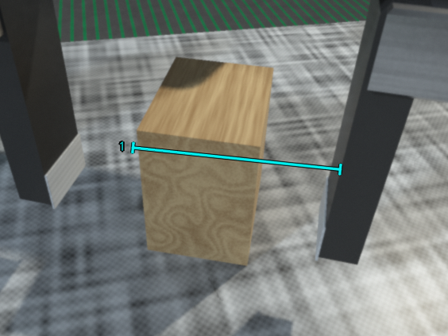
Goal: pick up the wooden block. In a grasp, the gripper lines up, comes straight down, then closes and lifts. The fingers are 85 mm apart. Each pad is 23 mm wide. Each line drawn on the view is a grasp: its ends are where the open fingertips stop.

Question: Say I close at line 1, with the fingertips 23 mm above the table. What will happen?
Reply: It's held firmly, and lifts cleanly.
